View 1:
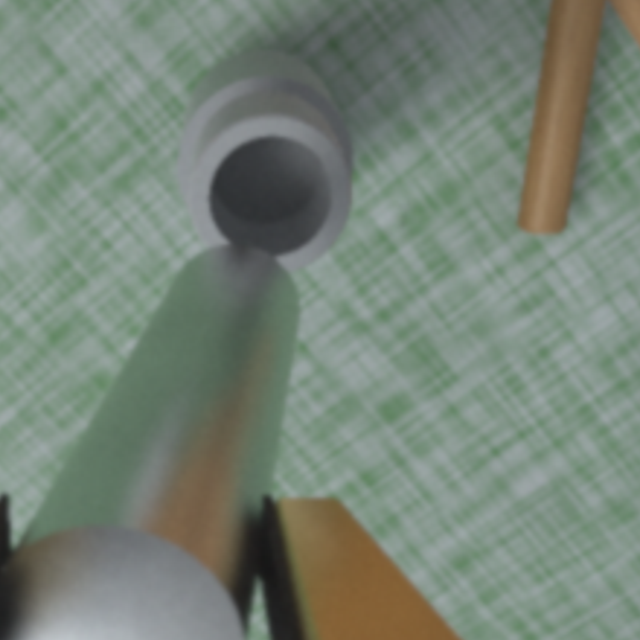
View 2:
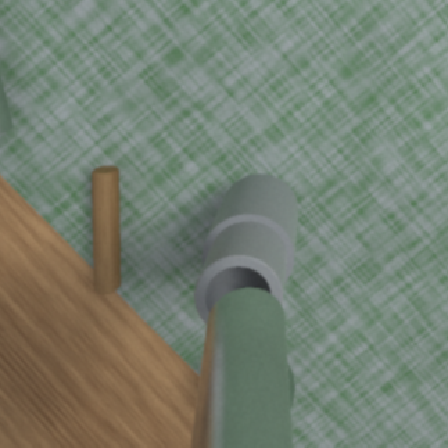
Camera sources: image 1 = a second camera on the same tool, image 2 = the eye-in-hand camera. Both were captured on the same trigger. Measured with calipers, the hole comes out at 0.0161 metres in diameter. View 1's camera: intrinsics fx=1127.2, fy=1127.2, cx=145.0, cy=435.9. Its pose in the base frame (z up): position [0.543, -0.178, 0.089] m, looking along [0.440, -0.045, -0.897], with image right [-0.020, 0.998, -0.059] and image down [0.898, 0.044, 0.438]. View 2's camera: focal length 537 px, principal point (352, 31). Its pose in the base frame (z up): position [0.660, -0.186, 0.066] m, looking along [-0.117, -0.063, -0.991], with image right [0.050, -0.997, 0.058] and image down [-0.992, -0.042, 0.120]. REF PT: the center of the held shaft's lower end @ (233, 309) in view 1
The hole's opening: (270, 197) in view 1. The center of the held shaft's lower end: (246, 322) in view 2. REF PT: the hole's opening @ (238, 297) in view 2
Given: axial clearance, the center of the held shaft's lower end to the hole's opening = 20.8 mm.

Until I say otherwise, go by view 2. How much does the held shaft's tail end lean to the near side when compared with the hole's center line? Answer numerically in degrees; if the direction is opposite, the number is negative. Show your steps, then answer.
If it were straight, the held shaft would be seen about 36° from end-on
It's seen about 39° from end-on
Its tail end leans 39 - 36 = 3° to the far side, so its leading end points to the near side
Answer: -3
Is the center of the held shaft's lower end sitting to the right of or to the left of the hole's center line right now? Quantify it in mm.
right, 2.9 mm
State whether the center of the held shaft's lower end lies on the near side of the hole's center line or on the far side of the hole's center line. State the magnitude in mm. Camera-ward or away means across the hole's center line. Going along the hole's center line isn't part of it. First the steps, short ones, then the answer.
View 2: leading end at (246, 322), hole at (238, 297)
View 1: leading end at (233, 309), hole at (270, 197)
Let g be the gap along the axis, d the offset away from view 2's camera, and s the offset to the right in view 2
s ≈ 2.9 mm
In view 2 it looks 4.1 mm out along the axis: 0.56 g + 0.83 d - 0.01 s = 4.1
In view 1 it looks 11.9 mm out along the axis: 0.25 g - 0.89 d - 0.39 s = 11.9
Solving: g = 20.5 mm, d = -8.9 mm
Answer: near side, 8.9 mm
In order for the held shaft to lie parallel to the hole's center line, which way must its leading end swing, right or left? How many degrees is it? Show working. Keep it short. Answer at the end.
Leading end at (246, 322)
20 mm back along its center line: (243, 406)
If it were straight, that would be at (229, 400)
The difference has a component of 14.6 px right
At about 5.99 px/mm, that's 14.6 / 5.99 = 2.4 mm
Its tail end leans asin(2.4 / 20) = 7° that way, so its leading end points left
Answer: right, 7 degrees
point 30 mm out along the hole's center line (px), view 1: (281, 267)
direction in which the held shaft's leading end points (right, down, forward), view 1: [0.17, -0.37, 0.91]
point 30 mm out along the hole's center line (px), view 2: (214, 394)
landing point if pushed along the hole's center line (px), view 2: (258, 266)
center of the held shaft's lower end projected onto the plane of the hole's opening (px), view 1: (231, 257)
